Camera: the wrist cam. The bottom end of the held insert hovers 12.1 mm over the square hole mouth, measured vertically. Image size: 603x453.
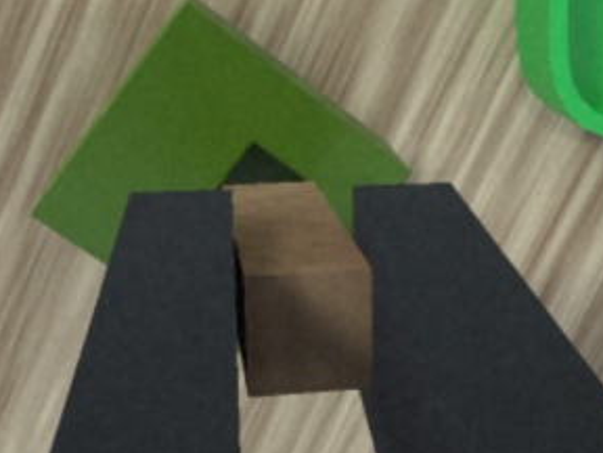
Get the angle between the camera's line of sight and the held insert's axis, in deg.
15.7 deg

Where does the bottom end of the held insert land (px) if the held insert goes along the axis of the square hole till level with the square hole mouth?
(263, 200)

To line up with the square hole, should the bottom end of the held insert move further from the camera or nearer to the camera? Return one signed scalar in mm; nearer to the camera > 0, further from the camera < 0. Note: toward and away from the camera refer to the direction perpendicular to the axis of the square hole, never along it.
-0.1

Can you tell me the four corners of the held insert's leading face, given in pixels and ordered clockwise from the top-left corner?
(222, 185), (313, 181), (315, 268), (226, 273)

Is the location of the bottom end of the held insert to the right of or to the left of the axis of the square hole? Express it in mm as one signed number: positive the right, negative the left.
0.2

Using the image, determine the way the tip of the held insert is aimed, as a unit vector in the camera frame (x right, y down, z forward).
[-0.15, -0.21, 0.96]

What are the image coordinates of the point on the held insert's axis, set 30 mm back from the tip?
(302, 314)

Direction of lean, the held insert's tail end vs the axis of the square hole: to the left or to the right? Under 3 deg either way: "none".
none

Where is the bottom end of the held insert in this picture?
(269, 227)

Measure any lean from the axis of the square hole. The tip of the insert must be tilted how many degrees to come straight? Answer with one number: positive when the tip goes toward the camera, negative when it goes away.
+2.0°

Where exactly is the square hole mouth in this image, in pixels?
(262, 201)

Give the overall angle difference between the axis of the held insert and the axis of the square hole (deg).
2.9 deg
